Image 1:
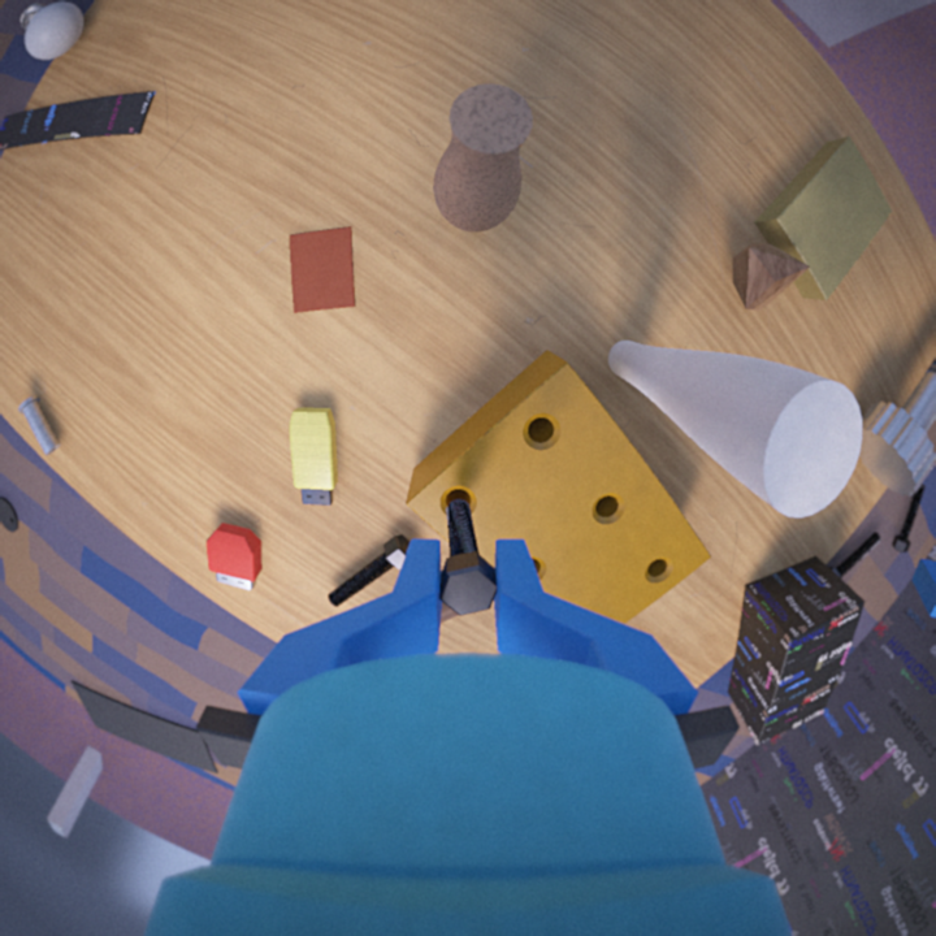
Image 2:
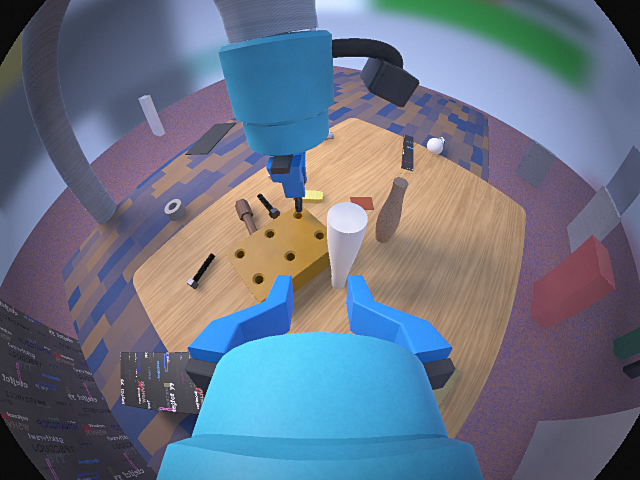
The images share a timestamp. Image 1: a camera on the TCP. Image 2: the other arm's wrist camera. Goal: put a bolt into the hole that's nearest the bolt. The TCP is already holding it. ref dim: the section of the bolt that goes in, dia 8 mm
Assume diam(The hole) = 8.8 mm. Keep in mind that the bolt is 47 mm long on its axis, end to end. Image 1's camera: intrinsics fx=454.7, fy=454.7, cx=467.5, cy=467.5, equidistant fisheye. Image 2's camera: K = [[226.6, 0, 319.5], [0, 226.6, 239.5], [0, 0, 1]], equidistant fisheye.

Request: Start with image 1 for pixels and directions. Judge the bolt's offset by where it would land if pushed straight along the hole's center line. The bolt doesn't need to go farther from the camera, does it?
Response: Yes, it does.

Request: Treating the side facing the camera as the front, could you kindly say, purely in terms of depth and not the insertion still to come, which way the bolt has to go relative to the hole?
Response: Toward the back

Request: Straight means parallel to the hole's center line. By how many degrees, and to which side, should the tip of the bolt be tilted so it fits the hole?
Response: 2° to the right

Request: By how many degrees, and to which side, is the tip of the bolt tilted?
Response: 2° to the left

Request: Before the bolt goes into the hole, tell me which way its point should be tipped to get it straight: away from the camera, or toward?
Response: Toward
